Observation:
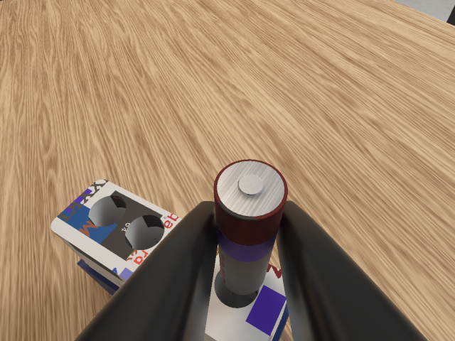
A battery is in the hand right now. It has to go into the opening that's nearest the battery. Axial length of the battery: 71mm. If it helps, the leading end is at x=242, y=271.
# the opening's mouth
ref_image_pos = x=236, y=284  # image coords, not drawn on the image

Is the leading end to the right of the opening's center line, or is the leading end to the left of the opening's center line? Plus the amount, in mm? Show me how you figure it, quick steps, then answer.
Leading end at x=242, y=271, opening at x=236, y=284
Gap along the axis ≈ 5.3 mm
Pushed straight in, it lands at x=242, y=276
Its miss has a component of 6.6 px to the right
Scale that way ≈ 2.08 px/mm
Offset = 6.6 / 2.08 = 3.2 mm
So: right, 3.2 mm
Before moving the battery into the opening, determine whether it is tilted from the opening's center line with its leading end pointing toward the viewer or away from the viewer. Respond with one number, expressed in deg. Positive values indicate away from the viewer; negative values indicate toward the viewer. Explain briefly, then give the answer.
If it were straight, the battery would be seen about 22° from end-on
It's seen about 19° from end-on
Its back end leans 22 - 19 = 3° toward the viewer, so its leading end points away from the viewer
So: 3
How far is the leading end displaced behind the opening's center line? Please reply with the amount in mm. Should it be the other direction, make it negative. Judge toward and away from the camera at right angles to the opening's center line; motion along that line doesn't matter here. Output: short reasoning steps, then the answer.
Leading end at x=242, y=271, opening at x=236, y=284
Gap along the axis ≈ 5.3 mm
Pushed straight in, it lands at x=242, y=276
Its miss has a component of 7.7 px away from the viewer
Scale that way ≈ 2.09 px/mm
Offset = 7.7 / 2.09 = 3.7 mm
So: 3.7
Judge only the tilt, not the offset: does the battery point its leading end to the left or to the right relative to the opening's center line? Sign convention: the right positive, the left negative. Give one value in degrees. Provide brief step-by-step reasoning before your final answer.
Leading end at x=242, y=271
50 mm back along its center line: x=247, y=220
If it were straight, that would be at x=240, y=214
The difference has a component of 6.6 px to the right
At about 2.96 px/mm, that's 6.6 / 2.96 = 2.2 mm
Its back end leans asin(2.2 / 50) = 3° that way, so its leading end points to the left
So: -3
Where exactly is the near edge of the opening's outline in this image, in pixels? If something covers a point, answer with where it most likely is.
x=238, y=308
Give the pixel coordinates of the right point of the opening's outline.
x=259, y=282
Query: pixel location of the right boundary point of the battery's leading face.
x=264, y=270
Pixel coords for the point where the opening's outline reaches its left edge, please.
x=214, y=285
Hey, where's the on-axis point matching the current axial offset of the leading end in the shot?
x=236, y=279
